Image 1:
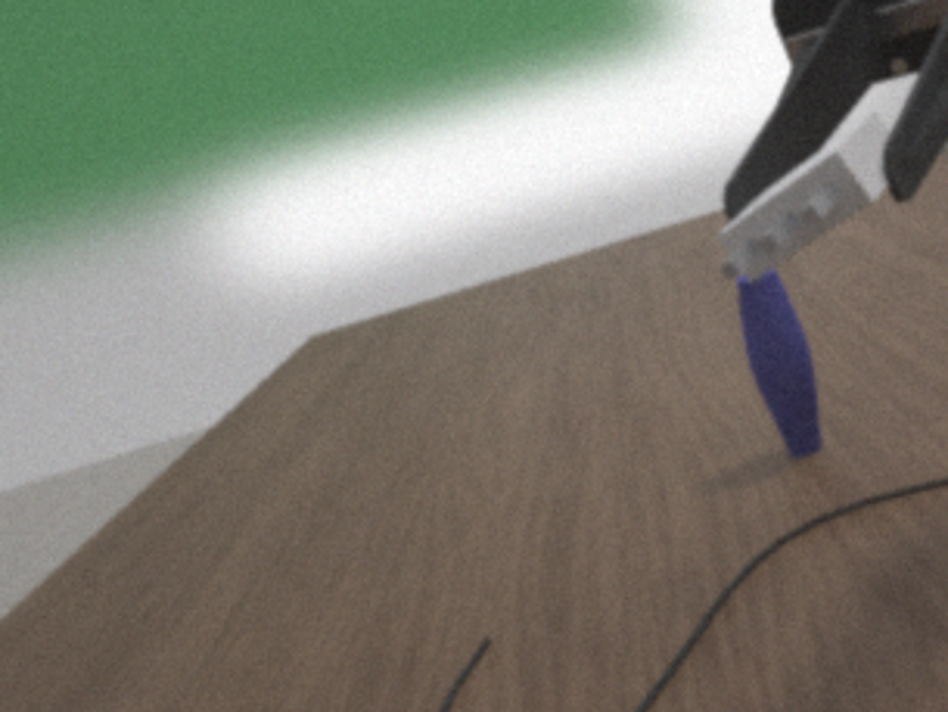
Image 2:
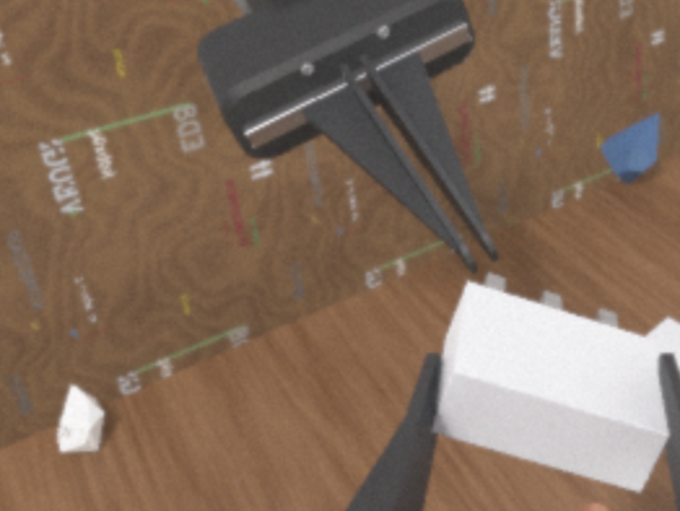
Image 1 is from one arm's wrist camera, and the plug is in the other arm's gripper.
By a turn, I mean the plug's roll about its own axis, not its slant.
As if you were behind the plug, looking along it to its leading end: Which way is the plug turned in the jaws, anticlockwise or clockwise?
clockwise
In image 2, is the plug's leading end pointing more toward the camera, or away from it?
away
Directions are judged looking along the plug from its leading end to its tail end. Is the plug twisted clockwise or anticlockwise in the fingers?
anticlockwise
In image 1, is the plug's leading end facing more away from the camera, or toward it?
toward
